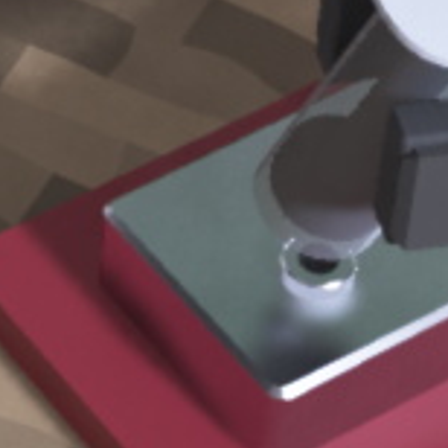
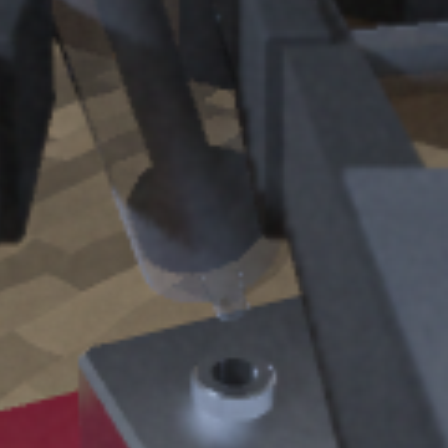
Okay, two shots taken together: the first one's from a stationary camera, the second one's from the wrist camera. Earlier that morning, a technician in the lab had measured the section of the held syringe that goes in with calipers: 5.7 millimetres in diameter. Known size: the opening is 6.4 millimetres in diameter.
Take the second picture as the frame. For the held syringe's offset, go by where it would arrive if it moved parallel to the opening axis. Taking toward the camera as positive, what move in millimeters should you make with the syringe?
5 mm
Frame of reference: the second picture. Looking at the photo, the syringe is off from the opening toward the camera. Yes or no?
No
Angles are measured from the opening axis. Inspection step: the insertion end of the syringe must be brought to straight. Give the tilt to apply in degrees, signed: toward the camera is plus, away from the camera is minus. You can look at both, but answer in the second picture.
15°
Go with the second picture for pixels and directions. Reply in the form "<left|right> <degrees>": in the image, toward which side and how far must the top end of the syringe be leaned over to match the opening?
right 14
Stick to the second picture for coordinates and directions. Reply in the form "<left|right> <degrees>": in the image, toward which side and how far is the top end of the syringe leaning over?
left 14
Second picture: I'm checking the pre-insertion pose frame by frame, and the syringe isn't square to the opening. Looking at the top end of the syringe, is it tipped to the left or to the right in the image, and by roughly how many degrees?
To the left, about 14°
